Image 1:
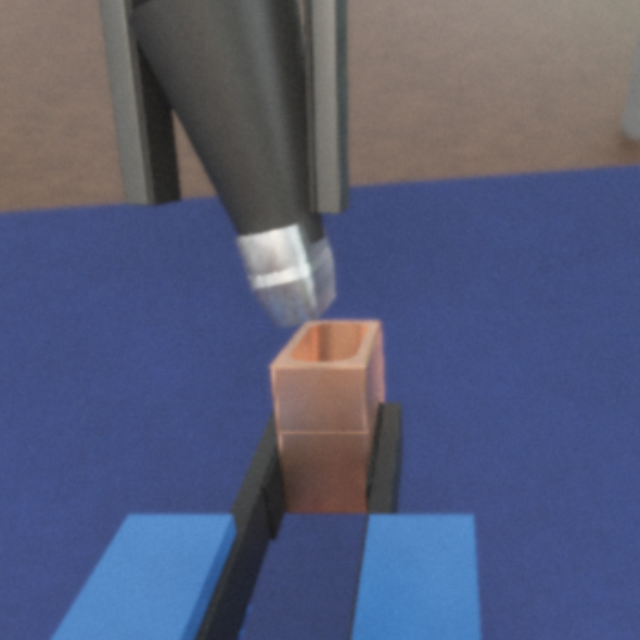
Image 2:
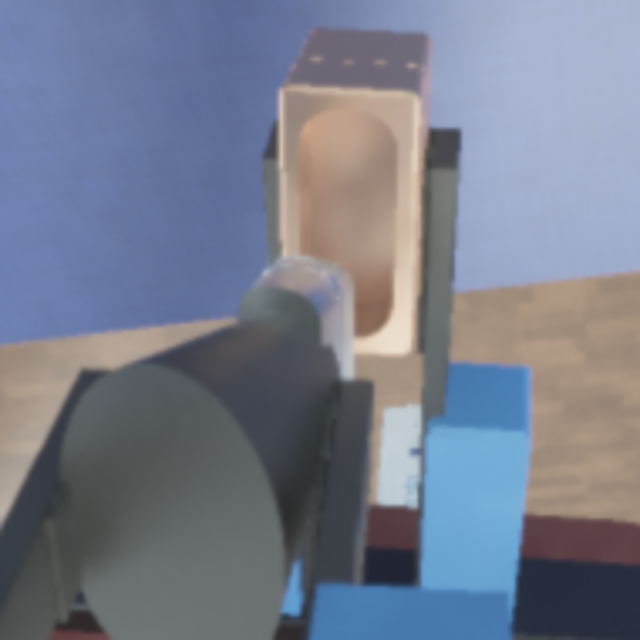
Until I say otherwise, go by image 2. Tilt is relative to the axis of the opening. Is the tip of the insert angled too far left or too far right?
Too far right

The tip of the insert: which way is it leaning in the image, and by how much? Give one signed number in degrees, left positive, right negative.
-12°

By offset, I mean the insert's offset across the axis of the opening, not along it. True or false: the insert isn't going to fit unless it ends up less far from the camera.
True

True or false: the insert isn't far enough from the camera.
False

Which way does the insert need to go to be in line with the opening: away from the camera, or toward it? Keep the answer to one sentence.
It needs to go toward the camera.
